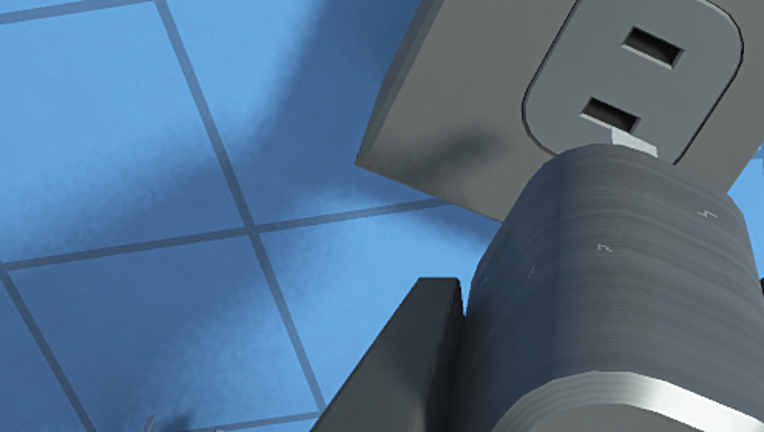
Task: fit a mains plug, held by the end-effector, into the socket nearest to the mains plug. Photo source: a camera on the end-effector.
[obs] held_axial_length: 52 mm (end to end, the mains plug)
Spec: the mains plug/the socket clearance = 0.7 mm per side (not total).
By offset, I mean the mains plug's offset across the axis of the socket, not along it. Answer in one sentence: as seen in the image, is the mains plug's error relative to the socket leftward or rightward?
Its error is leftward.
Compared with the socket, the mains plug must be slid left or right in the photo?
Right
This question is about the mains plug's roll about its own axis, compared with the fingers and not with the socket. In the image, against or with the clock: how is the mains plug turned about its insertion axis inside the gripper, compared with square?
with the clock
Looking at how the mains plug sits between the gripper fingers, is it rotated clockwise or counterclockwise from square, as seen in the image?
Clockwise
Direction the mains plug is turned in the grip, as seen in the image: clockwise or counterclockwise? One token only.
clockwise
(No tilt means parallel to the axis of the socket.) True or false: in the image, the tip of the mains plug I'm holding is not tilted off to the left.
True
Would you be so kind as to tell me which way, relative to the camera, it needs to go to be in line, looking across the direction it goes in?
Toward the camera
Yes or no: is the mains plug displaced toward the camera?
No
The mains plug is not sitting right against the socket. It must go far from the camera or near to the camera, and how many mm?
Near to the camera, by 2.2 mm.
